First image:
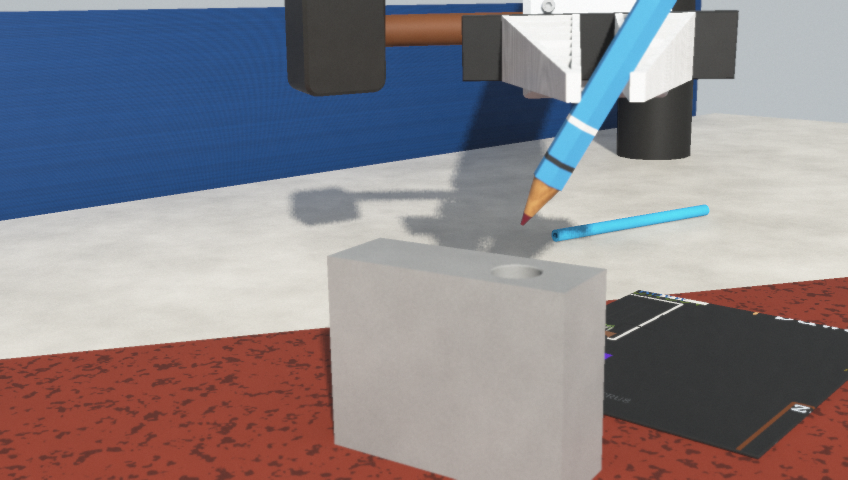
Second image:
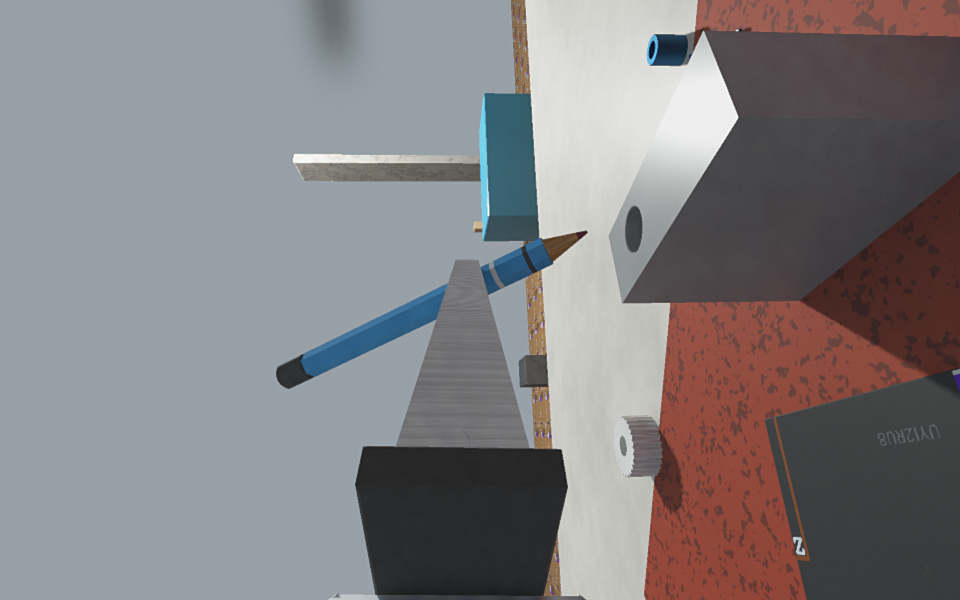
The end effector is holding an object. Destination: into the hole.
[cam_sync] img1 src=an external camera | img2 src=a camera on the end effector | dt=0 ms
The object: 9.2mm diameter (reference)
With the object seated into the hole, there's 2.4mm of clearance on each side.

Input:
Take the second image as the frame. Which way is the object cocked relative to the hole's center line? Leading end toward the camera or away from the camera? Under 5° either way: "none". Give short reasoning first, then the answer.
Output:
If it were straight, the object would be seen about 74° from end-on
It's seen about 89° from end-on
Its back end leans 89 - 74 = 15° away from the camera, so its leading end points toward the camera
Answer: Toward
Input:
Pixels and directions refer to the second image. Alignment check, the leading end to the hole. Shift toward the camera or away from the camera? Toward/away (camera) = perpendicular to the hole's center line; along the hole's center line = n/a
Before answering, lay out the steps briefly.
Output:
The second image: leading end at (587, 231), hole at (633, 229)
The first image: leading end at (521, 224), hole at (516, 271)
Let g be the gap along the axis, d the offset away from the second image's camera, and s the offset downward in the second image
s ≈ 0.5 mm
In the second image it looks 13.5 mm out along the axis: 0.94 g + 0.35 d = 13.5
In the first image it looks 12.5 mm out along the axis: 0.96 g - 0.24 d + 0.12 s = 12.5
Solving: g = 13.5 mm, d = 2.3 mm
Answer: Toward
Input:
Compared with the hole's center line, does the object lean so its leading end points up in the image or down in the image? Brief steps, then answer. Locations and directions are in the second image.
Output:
Leading end at (587, 231)
50 mm back along its center line: (445, 299)
If it were straight, that would be at (422, 232)
The difference has a component of 70.0 px down in the image
At about 3.19 px/mm, that's 70.0 / 3.19 = 21.9 mm
Its back end leans asin(21.9 / 50) = 26° that way, so its leading end points up in the image
Answer: Up
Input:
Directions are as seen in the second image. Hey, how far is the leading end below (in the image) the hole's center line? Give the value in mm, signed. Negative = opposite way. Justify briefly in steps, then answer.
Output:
Leading end at (587, 231), hole at (633, 229)
Gap along the axis ≈ 13.5 mm
Pushed straight in, it lands at (630, 231)
Its miss has a component of 1.6 px down in the image
Scale that way ≈ 3.31 px/mm
Offset = 1.6 / 3.31 = 0.5 mm
Answer: +0.5
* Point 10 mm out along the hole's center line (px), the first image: (516, 235)
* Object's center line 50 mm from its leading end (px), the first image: (620, 59)
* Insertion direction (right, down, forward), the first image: [0.02, 0.97, 0.23]
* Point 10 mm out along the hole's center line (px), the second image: (601, 229)
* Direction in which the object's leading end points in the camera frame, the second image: [0.88, -0.42, -0.23]
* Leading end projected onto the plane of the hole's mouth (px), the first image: (521, 273)
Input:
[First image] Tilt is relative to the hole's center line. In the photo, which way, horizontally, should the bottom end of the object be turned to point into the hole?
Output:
Right
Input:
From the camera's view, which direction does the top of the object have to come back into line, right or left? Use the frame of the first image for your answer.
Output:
Left
